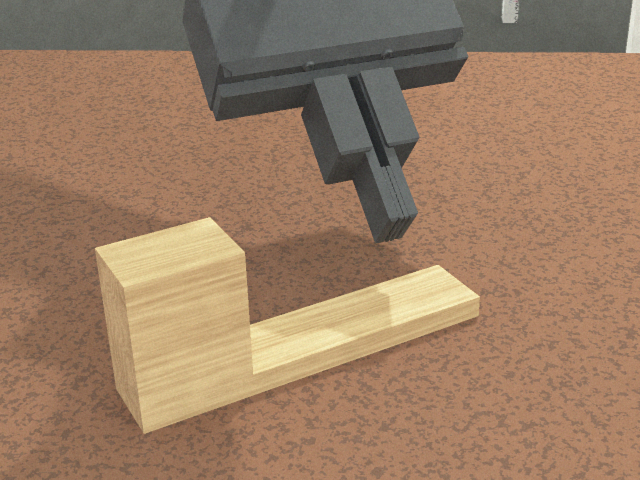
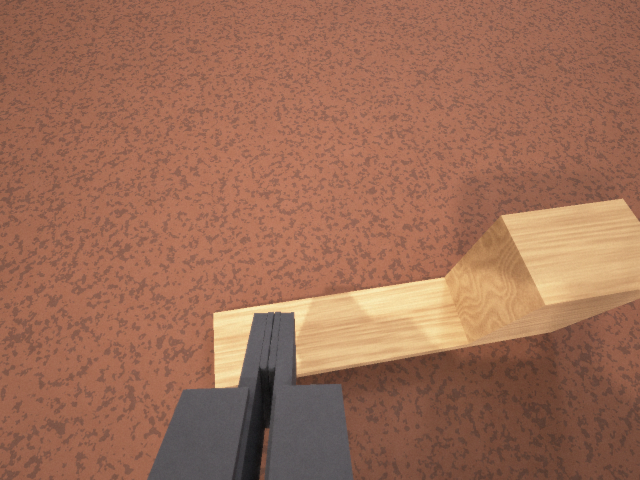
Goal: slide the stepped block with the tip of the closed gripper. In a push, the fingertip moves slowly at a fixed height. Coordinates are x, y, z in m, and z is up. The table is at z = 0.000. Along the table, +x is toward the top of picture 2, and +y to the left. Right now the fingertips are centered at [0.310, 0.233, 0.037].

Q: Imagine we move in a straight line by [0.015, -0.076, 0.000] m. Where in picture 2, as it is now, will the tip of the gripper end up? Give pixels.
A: [500, 295]

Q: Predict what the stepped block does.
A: It slides along with almost no turn.
